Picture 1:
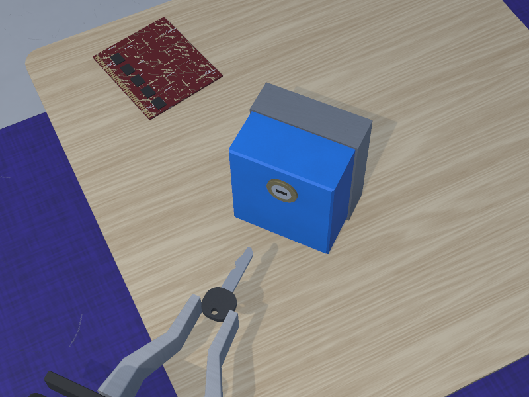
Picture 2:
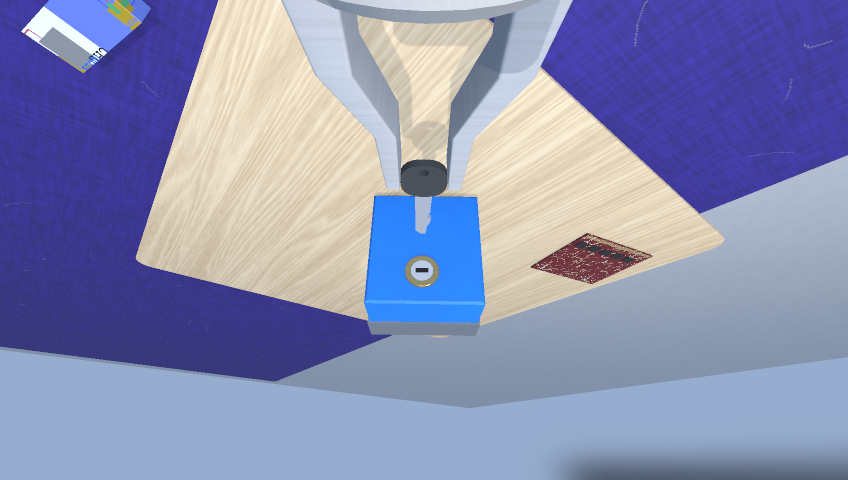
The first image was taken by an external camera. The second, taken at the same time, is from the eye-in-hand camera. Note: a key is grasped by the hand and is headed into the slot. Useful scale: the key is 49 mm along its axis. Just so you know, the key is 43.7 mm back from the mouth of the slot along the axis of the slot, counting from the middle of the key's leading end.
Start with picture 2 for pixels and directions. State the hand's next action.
It's lined up and straight, so guide it straight in.

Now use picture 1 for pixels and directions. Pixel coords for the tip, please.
(249, 248)

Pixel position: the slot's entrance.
(281, 192)

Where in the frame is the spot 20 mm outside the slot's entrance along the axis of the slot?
(267, 217)

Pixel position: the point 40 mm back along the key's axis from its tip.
(219, 304)

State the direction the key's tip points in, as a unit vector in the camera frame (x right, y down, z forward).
[0.43, -0.76, 0.48]

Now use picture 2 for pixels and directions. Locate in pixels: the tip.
(423, 231)

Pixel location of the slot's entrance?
(422, 270)

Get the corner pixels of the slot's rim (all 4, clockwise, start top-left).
(415, 268), (428, 268), (428, 272), (415, 272)

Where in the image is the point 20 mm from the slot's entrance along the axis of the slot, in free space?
(422, 254)

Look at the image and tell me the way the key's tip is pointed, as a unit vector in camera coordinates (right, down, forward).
[-0.01, 0.51, 0.86]

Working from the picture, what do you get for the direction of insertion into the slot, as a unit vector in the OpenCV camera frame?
[-0.01, 0.51, 0.86]

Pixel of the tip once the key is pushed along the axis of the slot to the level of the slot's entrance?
(422, 270)

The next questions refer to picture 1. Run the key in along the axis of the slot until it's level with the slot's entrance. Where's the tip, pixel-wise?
(281, 192)

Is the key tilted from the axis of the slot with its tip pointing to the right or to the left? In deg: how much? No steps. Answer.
0 deg

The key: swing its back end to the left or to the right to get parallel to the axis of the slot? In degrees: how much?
0 deg
